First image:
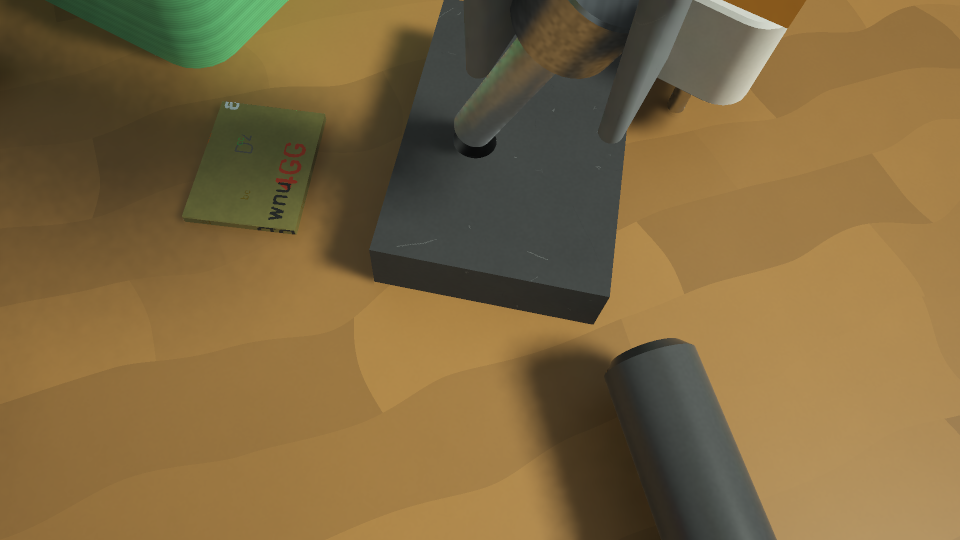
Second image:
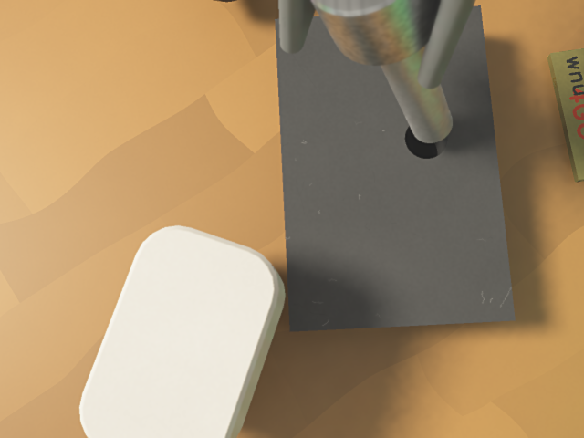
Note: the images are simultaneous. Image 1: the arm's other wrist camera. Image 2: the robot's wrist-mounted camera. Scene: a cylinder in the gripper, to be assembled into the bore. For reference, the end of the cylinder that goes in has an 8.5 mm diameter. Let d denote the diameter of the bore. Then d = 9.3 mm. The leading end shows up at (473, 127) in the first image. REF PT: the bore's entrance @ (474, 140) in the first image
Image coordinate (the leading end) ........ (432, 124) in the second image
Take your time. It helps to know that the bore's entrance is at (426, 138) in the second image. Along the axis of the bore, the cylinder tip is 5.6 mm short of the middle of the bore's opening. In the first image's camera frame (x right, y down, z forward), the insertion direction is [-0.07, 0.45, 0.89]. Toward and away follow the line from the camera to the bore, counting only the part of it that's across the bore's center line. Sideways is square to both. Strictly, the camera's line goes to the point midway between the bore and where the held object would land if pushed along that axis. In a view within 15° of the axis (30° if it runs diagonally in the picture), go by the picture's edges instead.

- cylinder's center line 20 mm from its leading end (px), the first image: (513, 81)
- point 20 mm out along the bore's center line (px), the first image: (481, 72)
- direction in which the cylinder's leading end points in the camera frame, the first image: [-0.36, 0.20, 0.91]
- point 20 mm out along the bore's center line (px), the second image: (444, 106)
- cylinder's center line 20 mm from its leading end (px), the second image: (412, 76)
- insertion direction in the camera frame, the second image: [0.04, 0.17, 0.98]
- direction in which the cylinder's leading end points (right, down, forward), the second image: [0.38, 0.31, 0.87]
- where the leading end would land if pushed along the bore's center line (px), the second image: (427, 132)
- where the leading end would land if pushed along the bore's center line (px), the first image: (471, 144)
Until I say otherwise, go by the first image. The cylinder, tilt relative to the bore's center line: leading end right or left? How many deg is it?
left, 18°
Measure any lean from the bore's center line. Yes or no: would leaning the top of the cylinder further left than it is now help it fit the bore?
yes
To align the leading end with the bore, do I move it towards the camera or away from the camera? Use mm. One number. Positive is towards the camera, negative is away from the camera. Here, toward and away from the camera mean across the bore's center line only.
-1.2
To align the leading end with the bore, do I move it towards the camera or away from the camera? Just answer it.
away
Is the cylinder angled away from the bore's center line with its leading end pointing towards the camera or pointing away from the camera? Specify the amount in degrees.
away, 12°
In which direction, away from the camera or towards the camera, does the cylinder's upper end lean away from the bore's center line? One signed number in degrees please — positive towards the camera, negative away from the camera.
+12
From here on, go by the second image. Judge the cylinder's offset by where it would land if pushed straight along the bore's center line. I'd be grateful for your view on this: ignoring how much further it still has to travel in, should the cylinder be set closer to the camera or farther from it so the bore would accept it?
closer
